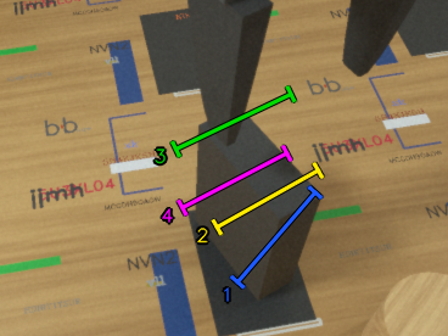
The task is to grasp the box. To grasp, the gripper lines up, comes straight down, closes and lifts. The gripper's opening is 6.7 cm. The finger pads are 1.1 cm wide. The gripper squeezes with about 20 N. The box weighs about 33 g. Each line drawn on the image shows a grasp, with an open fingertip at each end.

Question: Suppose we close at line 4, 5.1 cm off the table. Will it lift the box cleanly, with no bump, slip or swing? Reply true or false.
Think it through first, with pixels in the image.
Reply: Open fingertips: (182, 207) and (286, 153)
Way in: clear.
The fingers overlap it by 3.2 cm from their tips.
Width at the pads: 2.3 cm
Once gripped, the pads press on it head-on.
Weight: about 33 g
Center of mass: (248, 209), 1.4 cm horizontally from the middle of where it's gripped
The pads can hold that.
Answer: true
